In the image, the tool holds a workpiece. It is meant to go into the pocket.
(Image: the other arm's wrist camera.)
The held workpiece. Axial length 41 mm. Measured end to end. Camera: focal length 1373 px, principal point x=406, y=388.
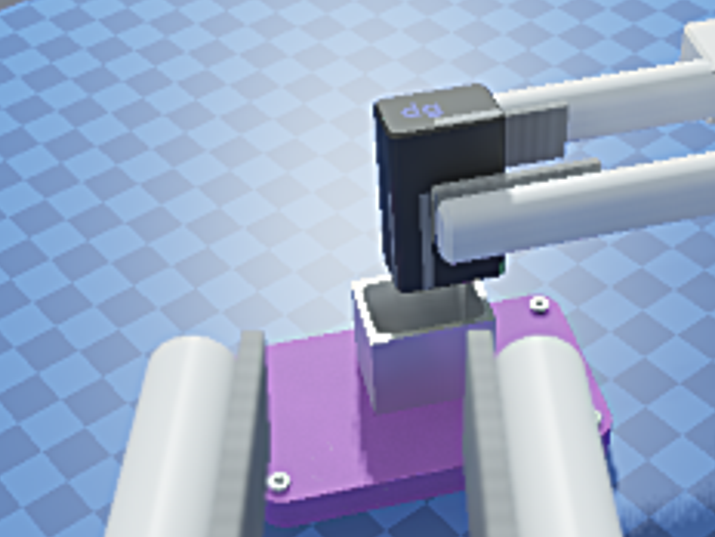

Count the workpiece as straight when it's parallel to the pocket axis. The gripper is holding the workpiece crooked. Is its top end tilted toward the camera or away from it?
away
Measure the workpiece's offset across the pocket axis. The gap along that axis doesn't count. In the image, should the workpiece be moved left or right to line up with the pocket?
Left
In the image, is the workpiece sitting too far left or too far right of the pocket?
Right
